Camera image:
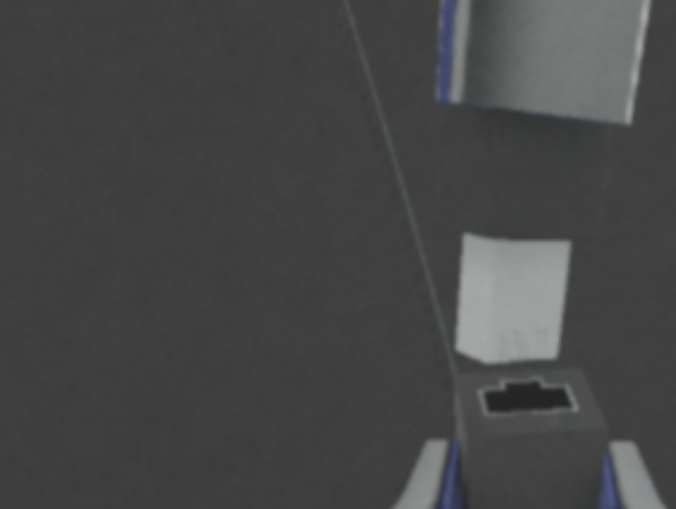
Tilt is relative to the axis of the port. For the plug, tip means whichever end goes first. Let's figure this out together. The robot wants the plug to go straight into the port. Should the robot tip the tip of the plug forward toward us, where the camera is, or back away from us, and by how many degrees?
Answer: Back away from us, 11 degrees.

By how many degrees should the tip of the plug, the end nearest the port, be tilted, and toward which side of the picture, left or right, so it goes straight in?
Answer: 5° to the right

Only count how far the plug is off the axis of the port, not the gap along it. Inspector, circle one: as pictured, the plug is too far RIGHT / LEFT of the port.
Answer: Left

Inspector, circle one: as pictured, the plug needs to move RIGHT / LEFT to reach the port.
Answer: Right

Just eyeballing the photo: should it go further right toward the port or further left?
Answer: It should go further right.
